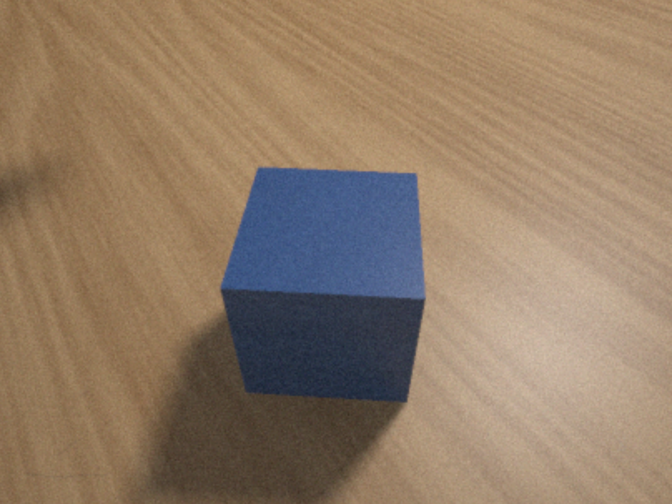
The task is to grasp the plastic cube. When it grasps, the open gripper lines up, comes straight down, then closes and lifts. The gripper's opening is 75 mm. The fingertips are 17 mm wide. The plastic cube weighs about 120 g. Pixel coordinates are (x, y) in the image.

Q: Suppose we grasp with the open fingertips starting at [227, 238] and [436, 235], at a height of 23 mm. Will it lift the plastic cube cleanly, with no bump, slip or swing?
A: Yes
